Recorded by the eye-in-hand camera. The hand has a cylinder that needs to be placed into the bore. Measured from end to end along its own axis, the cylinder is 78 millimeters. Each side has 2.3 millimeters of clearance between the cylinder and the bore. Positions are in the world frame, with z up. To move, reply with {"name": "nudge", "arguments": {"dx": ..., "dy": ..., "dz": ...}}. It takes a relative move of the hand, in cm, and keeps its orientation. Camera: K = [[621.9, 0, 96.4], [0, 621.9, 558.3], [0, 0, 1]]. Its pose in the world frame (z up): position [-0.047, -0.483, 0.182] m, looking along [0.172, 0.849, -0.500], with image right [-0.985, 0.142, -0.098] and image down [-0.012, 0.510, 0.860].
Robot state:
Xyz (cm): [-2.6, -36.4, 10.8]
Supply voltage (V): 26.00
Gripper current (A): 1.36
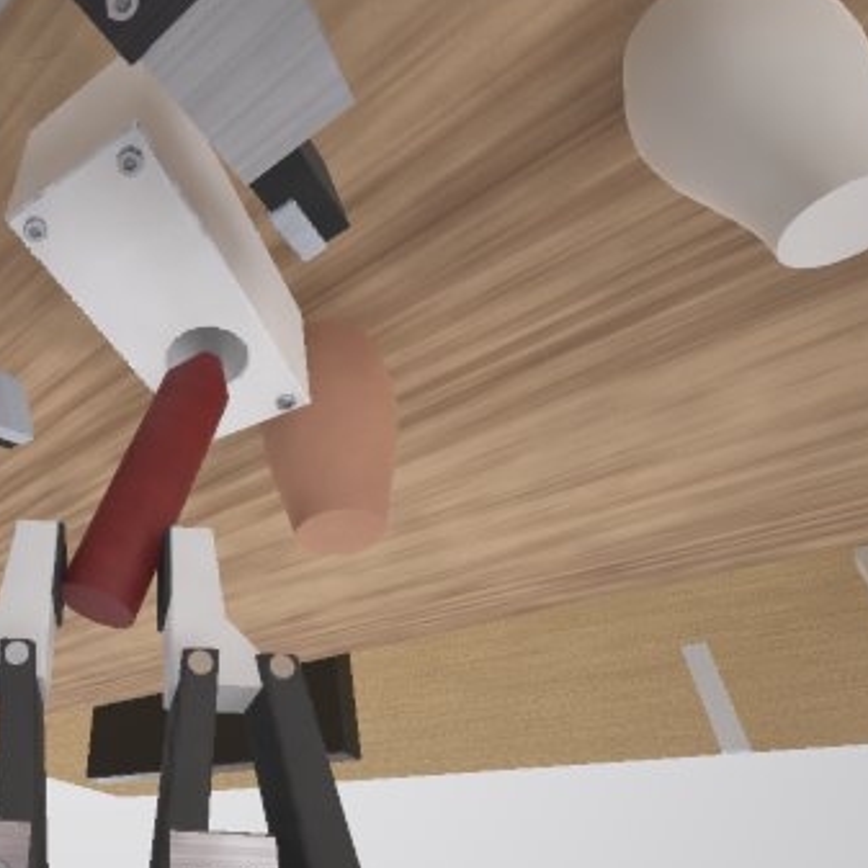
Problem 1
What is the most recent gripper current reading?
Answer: 1.36 A

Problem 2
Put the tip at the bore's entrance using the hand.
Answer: {"name": "nudge", "arguments": {"dx": 0.1, "dy": 0.6, "dz": -0.8}}
